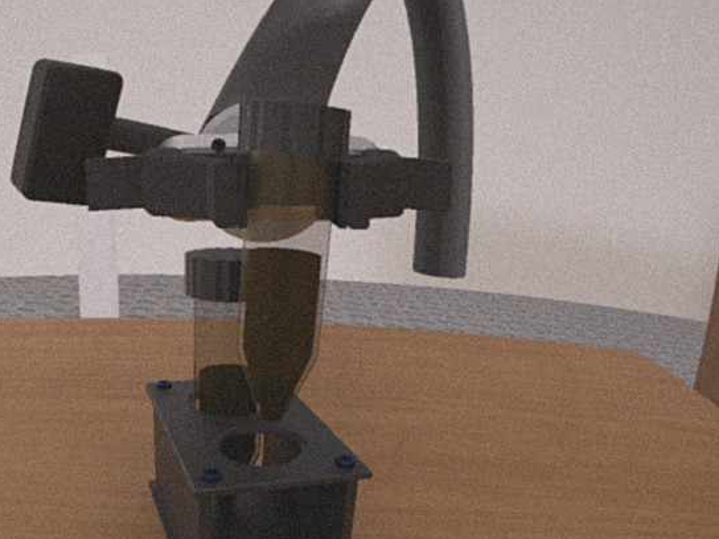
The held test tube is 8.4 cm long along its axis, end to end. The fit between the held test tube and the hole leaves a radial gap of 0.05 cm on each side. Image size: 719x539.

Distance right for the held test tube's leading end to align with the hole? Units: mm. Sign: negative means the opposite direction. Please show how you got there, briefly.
Bottom at (270, 420), hole at (260, 444)
Gap along the axis ≈ 5.1 mm
Pushed straight in, it lands at (270, 438)
Its miss has a component of 9.6 px right
Scale that way ≈ 3.64 px/mm
Offset = 9.6 / 3.64 = 2.6 mm
Answer: -2.6
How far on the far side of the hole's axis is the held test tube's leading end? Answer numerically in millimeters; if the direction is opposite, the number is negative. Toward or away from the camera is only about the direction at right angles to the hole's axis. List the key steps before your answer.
Bottom at (270, 420), hole at (260, 444)
Gap along the axis ≈ 5.1 mm
Pushed straight in, it lands at (270, 438)
Its miss has a component of 6.4 px to the far side
Scale that way ≈ 1.5 px/mm
Offset = 6.4 / 1.5 = 4.3 mm
Answer: 4.3
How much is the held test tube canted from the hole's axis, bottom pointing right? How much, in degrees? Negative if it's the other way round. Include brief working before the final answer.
Bottom at (270, 420)
50 mm back along its center line: (286, 238)
If it were straight, that would be at (277, 237)
The difference has a component of 8.9 px right
At about 4.0 px/mm, that's 8.9 / 4.0 = 2.2 mm
Its top leans asin(2.2 / 50) = 3° that way, so its bottom points left
Answer: -3
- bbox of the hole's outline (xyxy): [218, 427, 301, 462]
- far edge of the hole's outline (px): (261, 427)
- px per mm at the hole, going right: 3.7
